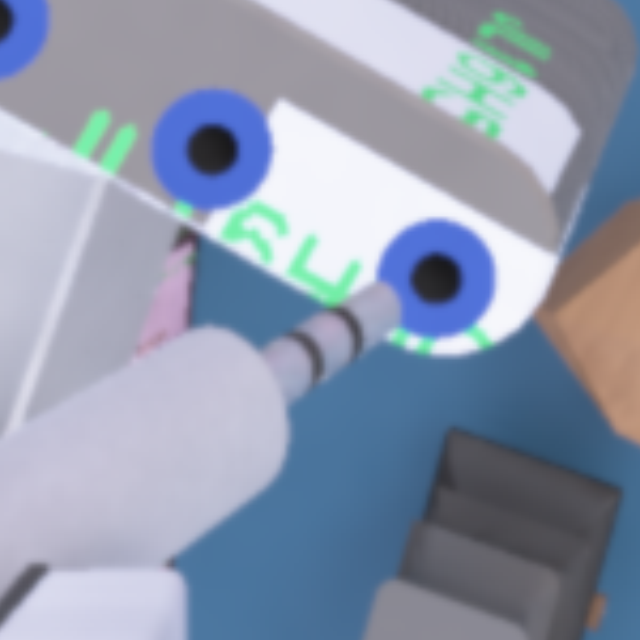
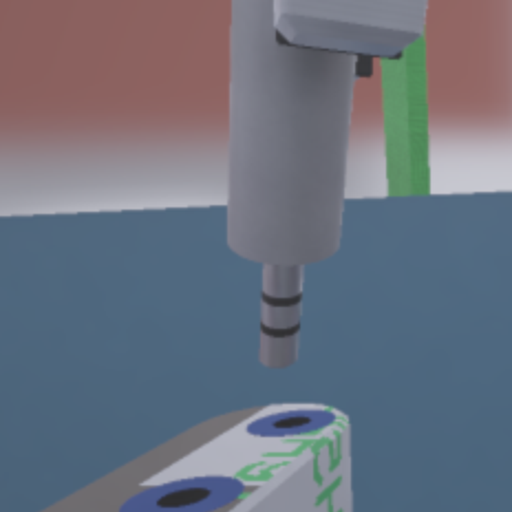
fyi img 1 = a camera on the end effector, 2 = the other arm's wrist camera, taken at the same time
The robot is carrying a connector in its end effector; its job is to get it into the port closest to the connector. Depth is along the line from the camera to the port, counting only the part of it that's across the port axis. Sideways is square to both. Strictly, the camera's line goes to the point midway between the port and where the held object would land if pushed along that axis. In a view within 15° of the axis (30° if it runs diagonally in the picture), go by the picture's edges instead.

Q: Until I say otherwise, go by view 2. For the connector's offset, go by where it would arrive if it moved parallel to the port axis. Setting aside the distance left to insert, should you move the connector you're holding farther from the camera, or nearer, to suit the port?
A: Farther

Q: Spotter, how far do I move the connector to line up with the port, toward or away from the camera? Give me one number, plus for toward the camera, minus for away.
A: -1.7 mm

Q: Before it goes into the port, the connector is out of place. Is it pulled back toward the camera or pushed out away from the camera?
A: Pulled back

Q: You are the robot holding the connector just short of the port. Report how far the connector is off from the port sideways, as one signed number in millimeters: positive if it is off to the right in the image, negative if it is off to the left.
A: -1.0 mm

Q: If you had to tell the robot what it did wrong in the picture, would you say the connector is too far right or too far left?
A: I'd say it's too far left.

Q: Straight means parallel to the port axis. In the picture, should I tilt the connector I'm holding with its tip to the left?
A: No

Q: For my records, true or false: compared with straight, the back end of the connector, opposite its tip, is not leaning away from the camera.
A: True

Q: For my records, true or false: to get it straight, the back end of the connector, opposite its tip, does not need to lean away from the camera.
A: False

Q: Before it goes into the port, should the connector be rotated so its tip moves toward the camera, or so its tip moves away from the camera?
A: It should be rotated so its tip moves toward the camera.
